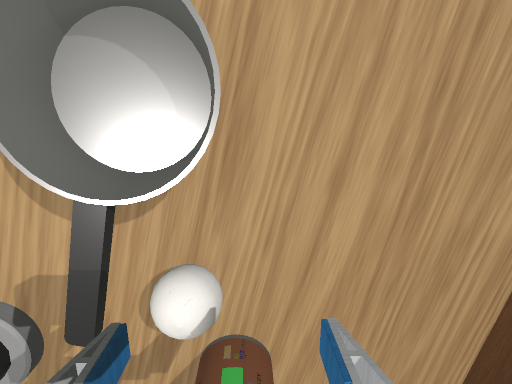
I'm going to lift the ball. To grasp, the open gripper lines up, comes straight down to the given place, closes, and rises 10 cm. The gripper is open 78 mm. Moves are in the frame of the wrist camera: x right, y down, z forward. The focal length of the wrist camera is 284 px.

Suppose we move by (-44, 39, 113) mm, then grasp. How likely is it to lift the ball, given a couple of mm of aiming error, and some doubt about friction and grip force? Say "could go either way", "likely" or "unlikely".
could go either way

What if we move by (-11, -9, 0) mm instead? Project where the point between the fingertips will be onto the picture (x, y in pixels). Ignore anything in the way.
(197, 314)

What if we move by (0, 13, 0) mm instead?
(225, 368)

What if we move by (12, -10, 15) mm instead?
(254, 299)

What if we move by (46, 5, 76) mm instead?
(306, 287)
